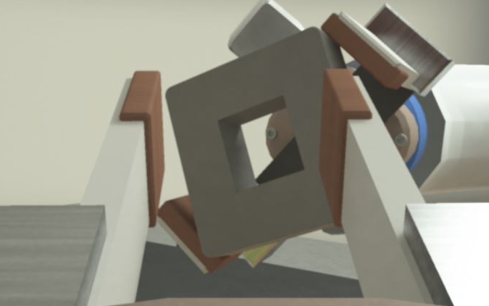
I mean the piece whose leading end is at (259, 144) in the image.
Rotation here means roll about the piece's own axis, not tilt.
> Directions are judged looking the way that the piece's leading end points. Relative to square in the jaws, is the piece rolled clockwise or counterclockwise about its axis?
counterclockwise
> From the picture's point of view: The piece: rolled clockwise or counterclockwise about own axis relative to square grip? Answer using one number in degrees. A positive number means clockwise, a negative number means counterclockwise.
+28
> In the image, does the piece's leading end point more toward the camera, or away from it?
toward
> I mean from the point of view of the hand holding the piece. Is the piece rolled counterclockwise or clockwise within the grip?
counterclockwise
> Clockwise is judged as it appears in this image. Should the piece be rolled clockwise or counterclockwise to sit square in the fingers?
counterclockwise
